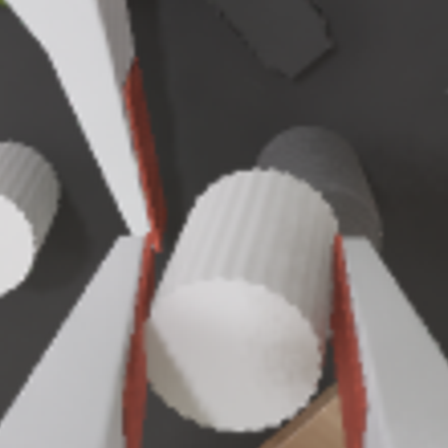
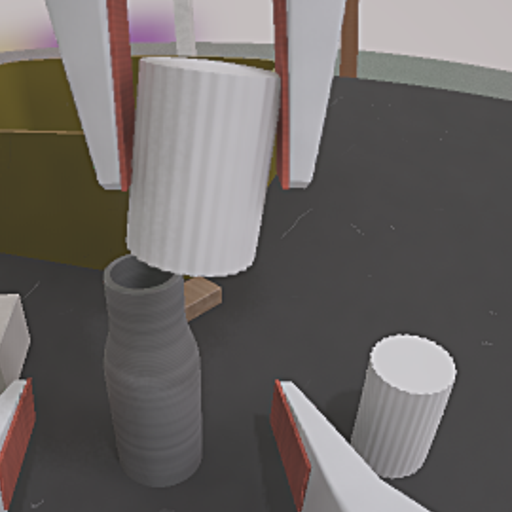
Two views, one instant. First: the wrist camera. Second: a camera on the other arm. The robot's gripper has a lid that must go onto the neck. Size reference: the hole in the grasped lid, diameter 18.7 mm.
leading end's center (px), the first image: [263, 239]
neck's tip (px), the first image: [331, 290]
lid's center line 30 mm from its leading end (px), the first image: [231, 353]
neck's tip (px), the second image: [142, 270]
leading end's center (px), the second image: [190, 247]
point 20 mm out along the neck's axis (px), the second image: [133, 182]
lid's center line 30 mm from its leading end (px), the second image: [211, 72]
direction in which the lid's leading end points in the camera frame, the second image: [-0.07, 0.85, 0.52]
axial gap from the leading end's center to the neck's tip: 13.4 mm
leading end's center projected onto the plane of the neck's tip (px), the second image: [193, 310]
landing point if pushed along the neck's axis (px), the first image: [261, 207]
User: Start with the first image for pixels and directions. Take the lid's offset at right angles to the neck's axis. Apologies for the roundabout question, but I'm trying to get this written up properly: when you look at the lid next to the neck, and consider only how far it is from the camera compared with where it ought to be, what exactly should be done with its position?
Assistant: Move it farther from the camera
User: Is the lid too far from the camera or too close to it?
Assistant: Too close to the camera, by 15.7 mm.
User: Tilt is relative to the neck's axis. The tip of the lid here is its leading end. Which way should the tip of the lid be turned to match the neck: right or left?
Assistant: Left
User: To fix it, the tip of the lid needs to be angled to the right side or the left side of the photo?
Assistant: It needs to be angled to the left side.
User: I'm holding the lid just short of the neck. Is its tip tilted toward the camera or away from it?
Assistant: Toward the camera.
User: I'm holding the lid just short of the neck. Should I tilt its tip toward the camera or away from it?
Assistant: Away from the camera.
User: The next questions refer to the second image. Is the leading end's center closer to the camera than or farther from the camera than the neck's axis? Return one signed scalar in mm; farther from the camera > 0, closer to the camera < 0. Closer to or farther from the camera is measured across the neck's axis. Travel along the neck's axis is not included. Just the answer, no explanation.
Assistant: -15.5
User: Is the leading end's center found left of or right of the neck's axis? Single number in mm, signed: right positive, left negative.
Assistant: 9.4
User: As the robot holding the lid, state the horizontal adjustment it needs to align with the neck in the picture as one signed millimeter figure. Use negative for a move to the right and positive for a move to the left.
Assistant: +9.4 mm
